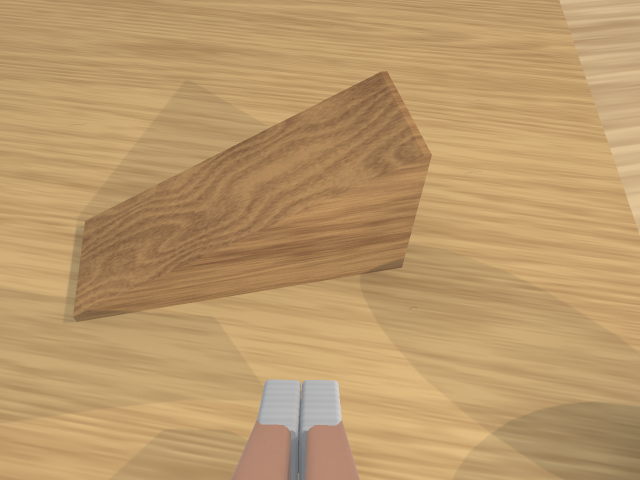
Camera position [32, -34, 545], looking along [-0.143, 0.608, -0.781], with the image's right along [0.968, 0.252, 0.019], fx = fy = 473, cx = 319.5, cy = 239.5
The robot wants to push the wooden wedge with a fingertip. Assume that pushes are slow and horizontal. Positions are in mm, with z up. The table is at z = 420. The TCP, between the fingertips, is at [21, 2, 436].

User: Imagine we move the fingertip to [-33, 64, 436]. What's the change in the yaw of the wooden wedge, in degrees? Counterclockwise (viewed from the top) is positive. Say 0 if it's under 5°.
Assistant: -45
